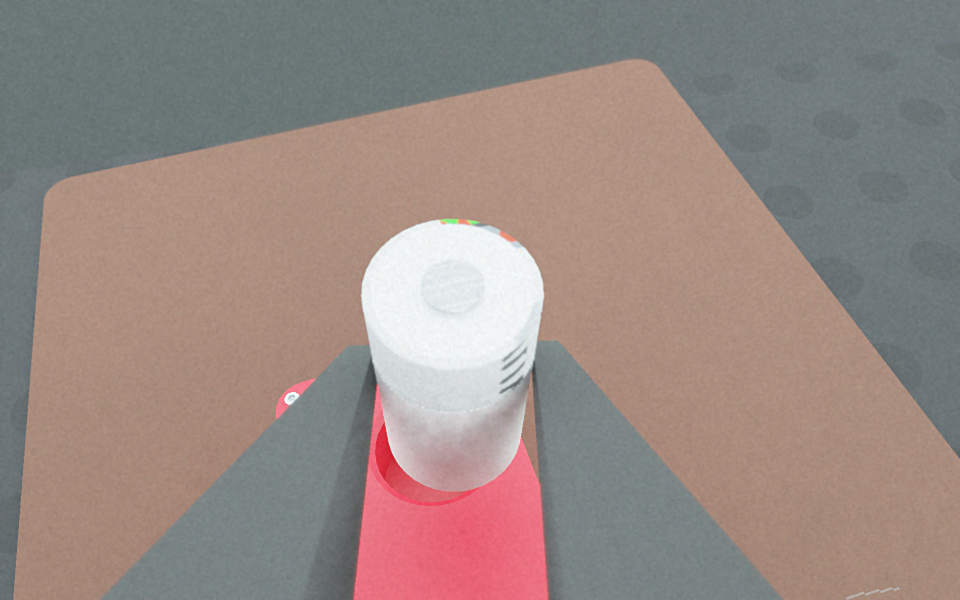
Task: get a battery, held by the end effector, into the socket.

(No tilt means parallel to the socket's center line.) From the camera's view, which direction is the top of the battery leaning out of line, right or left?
Right
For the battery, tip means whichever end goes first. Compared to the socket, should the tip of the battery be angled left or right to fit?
Right.
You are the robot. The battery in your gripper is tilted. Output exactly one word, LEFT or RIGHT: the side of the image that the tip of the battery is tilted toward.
LEFT
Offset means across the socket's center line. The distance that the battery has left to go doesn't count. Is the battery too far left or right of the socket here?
right
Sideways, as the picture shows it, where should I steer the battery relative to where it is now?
Further left
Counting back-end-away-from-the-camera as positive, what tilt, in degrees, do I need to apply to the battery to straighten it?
5 degrees
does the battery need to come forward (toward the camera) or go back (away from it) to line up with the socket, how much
back, 12 mm
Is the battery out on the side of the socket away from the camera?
No
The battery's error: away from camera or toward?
Toward the camera.
